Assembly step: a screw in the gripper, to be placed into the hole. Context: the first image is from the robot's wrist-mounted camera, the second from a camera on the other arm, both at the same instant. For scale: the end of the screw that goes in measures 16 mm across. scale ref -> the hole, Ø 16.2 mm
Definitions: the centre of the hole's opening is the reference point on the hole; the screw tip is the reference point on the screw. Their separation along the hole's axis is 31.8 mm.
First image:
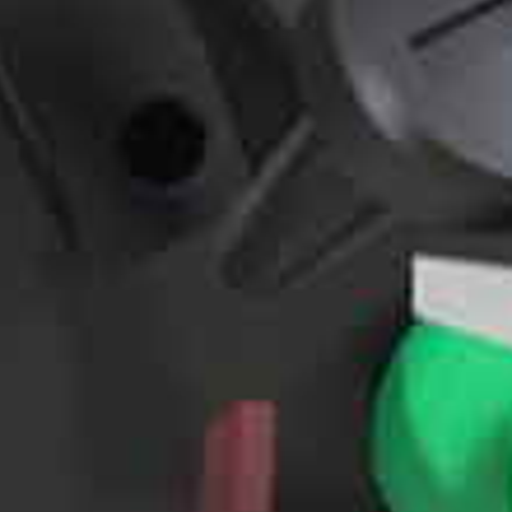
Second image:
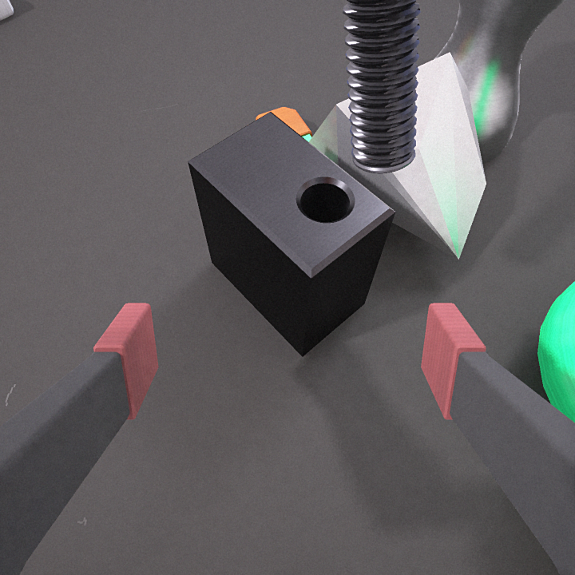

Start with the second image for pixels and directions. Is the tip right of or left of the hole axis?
Right

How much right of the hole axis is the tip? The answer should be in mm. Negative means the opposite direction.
14

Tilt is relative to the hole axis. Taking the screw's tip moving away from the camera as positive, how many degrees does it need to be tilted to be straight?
16°

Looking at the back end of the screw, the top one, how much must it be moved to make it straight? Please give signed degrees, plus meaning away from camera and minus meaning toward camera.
-16°

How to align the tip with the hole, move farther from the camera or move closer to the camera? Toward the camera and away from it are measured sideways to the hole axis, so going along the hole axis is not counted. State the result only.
Farther

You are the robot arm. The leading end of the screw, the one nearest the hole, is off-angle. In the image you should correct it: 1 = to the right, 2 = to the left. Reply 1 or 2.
2
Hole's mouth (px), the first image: [167, 145]
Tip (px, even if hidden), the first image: [253, 252]
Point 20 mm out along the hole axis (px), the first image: [192, 152]
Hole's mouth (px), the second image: [325, 199]
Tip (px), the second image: [383, 158]
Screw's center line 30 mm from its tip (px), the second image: [381, 29]
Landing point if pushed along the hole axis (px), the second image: [364, 232]
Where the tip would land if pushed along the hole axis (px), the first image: [205, 227]

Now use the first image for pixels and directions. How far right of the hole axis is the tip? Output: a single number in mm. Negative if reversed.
7
